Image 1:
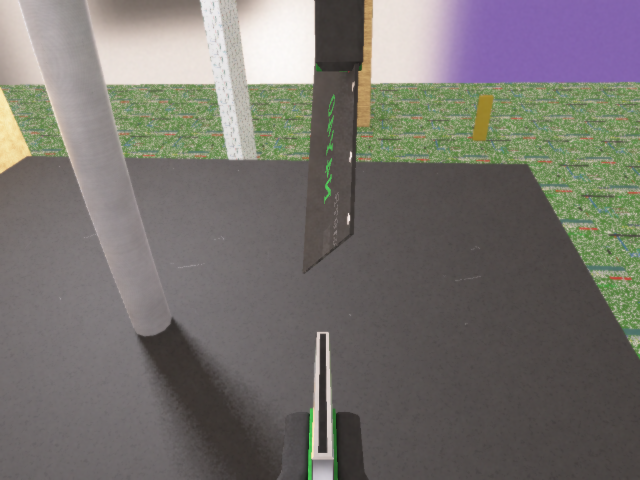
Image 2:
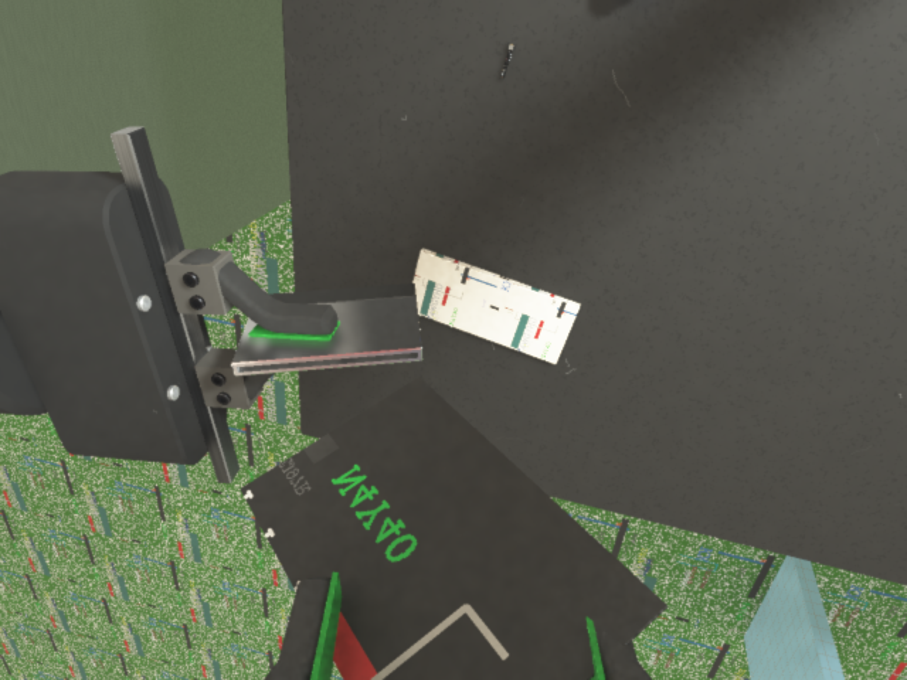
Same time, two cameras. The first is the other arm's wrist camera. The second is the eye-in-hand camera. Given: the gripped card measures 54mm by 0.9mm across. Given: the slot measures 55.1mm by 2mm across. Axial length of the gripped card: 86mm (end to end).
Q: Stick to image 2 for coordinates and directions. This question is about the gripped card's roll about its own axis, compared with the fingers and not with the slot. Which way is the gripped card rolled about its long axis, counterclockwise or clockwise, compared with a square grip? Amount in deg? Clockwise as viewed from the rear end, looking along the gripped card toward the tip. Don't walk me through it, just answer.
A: 13 degrees counterclockwise
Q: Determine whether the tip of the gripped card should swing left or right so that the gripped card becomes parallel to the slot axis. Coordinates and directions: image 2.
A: Right
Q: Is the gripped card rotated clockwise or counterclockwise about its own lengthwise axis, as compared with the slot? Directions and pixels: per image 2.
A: Counterclockwise
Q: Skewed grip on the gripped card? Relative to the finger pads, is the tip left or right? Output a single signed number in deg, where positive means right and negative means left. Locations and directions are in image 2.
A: -35
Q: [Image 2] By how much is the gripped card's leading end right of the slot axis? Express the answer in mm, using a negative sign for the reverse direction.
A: +3.9
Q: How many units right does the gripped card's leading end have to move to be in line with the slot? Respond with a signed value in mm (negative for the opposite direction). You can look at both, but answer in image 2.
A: -3.9
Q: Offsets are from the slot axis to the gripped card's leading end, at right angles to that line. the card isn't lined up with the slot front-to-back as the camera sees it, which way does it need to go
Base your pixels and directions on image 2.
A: back, away from the camera
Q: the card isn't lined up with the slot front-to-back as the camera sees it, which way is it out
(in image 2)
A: forward, toward the camera
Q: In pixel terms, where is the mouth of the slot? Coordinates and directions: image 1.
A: (322, 380)
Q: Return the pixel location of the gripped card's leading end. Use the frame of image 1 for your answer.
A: (322, 258)
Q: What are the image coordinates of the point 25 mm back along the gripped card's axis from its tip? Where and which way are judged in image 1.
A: (326, 169)
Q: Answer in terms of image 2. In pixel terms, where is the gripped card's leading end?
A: (334, 430)
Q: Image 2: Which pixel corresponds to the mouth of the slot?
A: (328, 362)
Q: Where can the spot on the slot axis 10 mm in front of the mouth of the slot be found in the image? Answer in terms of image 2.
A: (326, 380)
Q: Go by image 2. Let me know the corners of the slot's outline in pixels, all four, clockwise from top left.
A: (237, 367), (416, 352), (416, 358), (239, 372)
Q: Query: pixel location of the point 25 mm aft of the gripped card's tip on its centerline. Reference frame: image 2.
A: (381, 488)
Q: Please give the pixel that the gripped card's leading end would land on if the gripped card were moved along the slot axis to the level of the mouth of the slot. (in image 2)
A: (341, 361)
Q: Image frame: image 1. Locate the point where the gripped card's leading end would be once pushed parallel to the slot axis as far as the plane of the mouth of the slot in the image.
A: (322, 372)
